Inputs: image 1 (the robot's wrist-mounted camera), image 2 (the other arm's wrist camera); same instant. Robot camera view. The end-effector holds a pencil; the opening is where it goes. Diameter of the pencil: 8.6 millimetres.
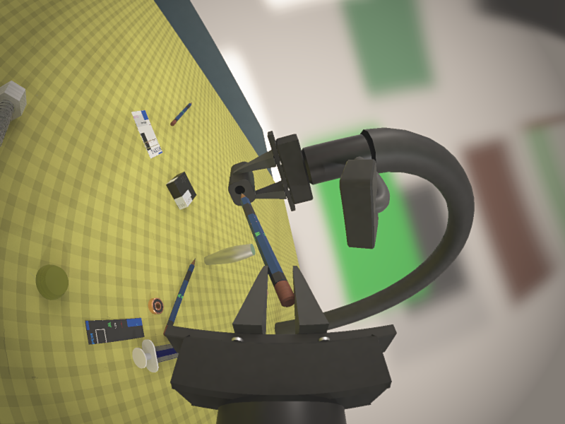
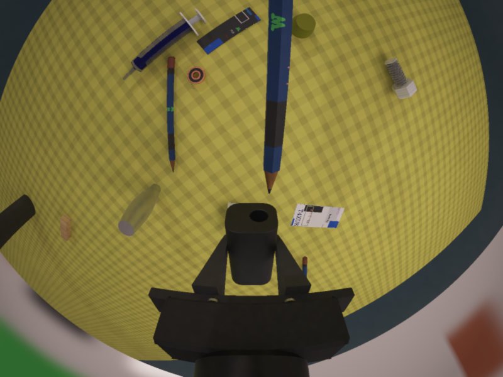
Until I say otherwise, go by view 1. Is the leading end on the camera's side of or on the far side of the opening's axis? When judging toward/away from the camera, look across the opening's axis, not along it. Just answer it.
Camera's side

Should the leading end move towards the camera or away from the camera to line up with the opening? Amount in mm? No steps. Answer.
6.1 mm away

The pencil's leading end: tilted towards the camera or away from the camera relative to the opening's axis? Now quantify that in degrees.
4° away

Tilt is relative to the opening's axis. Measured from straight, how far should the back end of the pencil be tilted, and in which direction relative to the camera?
4°, away from the camera

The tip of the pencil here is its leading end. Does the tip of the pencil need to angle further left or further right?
Further right

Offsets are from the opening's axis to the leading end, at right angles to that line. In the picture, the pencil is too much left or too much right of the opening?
Too much right

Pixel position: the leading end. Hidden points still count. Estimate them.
(241, 193)

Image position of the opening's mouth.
(239, 190)

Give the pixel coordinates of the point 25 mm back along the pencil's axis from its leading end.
(246, 204)

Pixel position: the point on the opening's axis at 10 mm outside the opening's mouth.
(239, 194)

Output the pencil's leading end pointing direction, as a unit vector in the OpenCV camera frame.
[-0.32, -0.47, 0.82]

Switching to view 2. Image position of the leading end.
(269, 193)

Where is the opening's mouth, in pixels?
(258, 215)

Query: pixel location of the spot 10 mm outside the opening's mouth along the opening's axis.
(259, 201)

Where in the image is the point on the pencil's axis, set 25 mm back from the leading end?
(272, 153)

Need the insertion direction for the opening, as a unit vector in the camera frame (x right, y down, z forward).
[0.00, 0.84, 0.55]

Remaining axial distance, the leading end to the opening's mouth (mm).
18.7 mm

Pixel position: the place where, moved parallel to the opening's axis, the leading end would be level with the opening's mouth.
(267, 220)

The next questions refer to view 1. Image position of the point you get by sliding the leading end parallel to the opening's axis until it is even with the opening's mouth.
(241, 185)

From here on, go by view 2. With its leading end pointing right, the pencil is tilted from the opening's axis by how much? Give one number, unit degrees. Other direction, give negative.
-1

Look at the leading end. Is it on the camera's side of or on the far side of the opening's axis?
Camera's side
